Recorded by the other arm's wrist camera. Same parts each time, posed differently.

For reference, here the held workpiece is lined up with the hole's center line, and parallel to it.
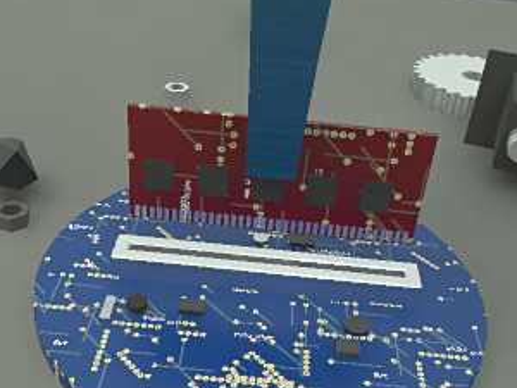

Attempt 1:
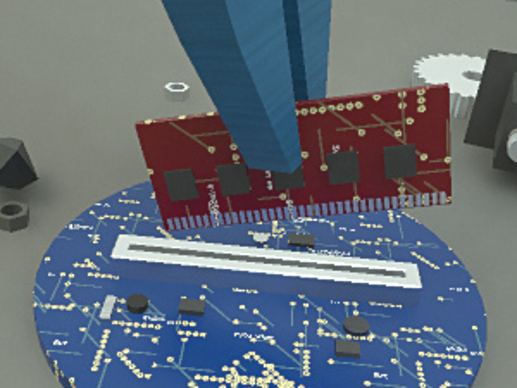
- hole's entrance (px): x=266, y=259
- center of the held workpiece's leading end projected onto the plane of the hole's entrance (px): x=296, y=263

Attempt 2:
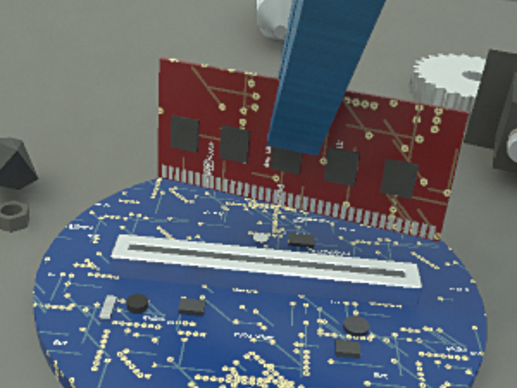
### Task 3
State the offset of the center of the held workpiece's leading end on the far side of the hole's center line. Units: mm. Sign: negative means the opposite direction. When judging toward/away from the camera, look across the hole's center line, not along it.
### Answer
-3
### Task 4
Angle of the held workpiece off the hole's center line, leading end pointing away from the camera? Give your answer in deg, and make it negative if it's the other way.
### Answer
-6
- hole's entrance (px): x=266, y=259
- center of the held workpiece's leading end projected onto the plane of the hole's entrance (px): x=282, y=269

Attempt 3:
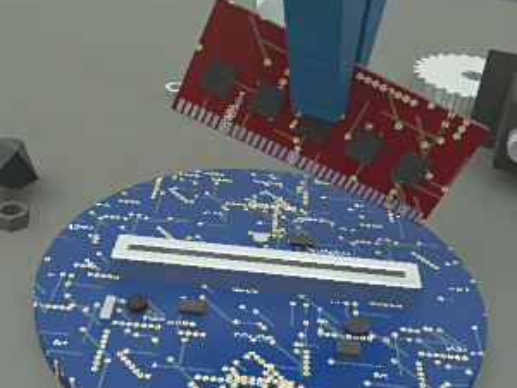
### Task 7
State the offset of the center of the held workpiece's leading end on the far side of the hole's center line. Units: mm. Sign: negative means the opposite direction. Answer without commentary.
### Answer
12
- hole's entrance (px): x=266, y=259
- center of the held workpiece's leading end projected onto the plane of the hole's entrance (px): x=289, y=238

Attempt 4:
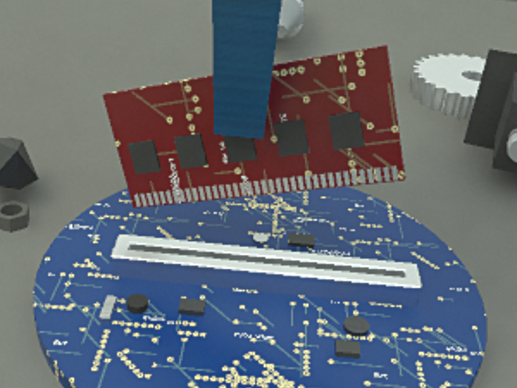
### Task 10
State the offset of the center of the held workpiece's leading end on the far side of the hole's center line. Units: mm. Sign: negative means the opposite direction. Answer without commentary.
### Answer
1
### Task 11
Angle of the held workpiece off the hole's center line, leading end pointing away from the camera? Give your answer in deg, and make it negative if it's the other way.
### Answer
-14
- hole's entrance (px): x=266, y=259
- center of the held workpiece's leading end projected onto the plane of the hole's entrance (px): x=253, y=255

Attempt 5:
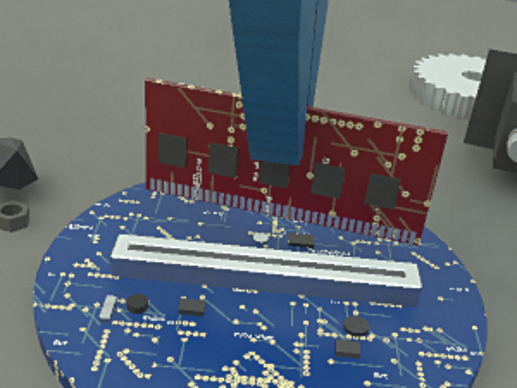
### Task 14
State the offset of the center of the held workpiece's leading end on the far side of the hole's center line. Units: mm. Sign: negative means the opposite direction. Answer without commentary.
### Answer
3
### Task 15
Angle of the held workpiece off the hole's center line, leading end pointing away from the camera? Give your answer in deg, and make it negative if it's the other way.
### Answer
0
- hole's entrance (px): x=266, y=259
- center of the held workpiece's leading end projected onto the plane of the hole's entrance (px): x=273, y=253

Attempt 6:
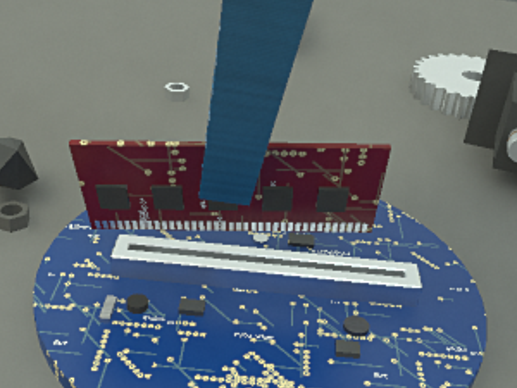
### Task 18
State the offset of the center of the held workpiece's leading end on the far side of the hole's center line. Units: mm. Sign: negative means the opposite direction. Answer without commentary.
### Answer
1
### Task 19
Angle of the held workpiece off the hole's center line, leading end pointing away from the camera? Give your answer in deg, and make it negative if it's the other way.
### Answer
18
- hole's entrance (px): x=266, y=259
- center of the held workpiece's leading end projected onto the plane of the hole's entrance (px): x=229, y=253

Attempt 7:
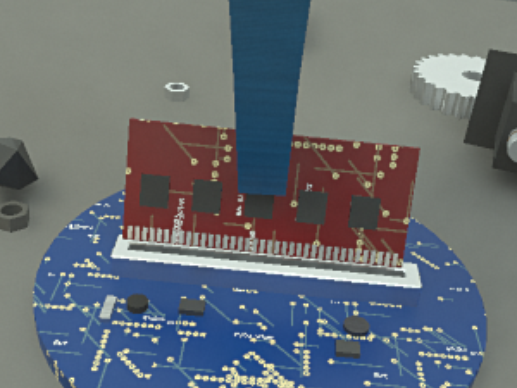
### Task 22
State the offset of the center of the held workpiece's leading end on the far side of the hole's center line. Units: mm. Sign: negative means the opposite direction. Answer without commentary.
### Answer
-3
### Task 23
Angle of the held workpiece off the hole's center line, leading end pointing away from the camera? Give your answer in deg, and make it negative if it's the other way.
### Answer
-21
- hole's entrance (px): x=266, y=259
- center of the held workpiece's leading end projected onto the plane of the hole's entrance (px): x=260, y=264
